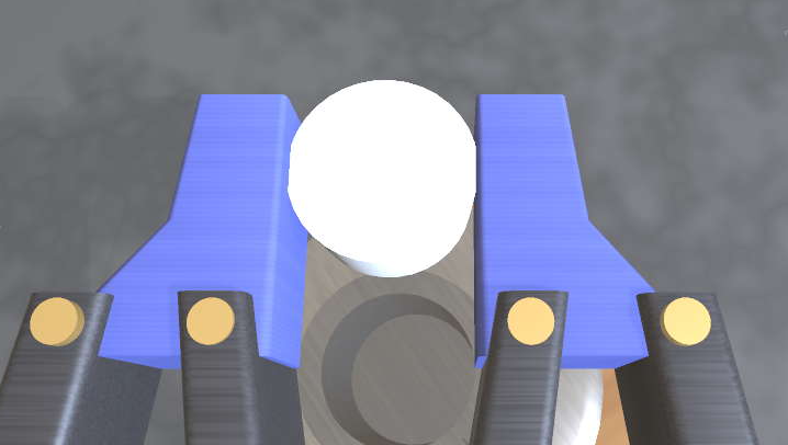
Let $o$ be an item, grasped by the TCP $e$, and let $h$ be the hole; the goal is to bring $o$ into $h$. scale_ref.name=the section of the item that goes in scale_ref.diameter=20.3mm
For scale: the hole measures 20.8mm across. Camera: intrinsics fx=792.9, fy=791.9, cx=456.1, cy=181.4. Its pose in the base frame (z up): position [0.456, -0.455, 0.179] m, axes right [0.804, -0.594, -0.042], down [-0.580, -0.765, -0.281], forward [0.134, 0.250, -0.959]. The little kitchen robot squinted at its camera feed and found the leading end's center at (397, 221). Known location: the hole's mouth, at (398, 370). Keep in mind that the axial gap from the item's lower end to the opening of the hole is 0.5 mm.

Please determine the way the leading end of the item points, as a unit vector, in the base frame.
[-0.04, 0.01, -1.00]

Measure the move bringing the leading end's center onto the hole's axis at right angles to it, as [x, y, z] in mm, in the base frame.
[-11.8, -16.6, 0.0]

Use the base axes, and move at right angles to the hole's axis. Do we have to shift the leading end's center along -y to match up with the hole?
yes

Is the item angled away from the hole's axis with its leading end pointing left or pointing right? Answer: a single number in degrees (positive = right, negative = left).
-2

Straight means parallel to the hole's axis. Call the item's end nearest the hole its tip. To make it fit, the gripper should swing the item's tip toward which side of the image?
Right

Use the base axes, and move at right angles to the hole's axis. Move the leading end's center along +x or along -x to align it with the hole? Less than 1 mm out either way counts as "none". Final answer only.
-x

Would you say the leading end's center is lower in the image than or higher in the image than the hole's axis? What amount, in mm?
higher, 20.4 mm

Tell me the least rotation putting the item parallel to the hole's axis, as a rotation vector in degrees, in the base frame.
[-1, -3, 0]

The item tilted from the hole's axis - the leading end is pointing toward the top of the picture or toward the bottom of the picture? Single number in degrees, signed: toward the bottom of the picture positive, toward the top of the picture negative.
1

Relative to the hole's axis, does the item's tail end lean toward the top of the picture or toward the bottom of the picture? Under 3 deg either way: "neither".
neither
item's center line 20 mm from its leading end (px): (385, 179)
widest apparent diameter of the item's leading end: 110 px
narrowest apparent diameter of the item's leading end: 105 px
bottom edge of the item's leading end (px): (396, 275)
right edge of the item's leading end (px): (452, 221)
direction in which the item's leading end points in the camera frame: [0.00, 0.30, 0.95]
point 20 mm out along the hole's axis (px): (377, 360)
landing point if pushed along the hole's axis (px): (398, 222)
